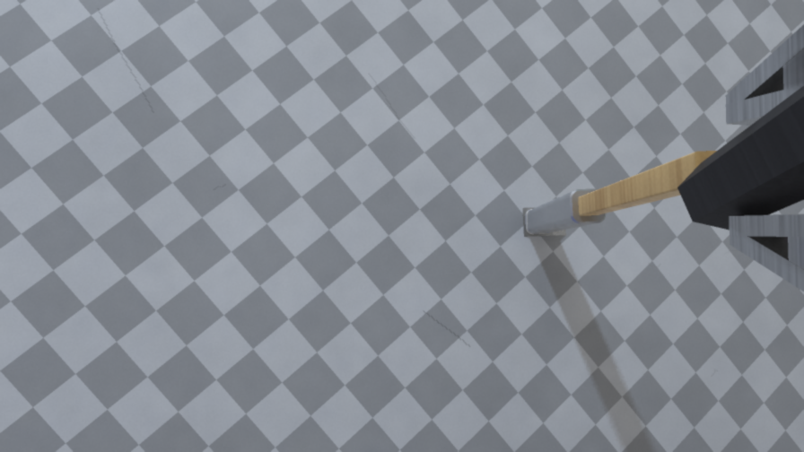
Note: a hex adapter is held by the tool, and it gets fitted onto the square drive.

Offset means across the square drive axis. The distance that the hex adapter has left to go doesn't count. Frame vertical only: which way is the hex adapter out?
Toward the bottom
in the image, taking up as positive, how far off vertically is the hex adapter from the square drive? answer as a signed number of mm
-5 mm
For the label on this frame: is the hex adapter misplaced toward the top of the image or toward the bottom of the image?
Bottom
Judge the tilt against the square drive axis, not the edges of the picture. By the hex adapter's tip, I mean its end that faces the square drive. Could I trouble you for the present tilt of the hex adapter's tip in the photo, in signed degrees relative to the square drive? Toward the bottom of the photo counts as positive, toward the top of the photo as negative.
+12°
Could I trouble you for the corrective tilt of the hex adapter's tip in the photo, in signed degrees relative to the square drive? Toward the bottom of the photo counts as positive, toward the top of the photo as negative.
-12°
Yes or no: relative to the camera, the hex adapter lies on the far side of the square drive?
No
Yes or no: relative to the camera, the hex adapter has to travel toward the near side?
No
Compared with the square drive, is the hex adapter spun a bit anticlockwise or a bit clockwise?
anticlockwise
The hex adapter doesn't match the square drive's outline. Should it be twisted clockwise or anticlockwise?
clockwise
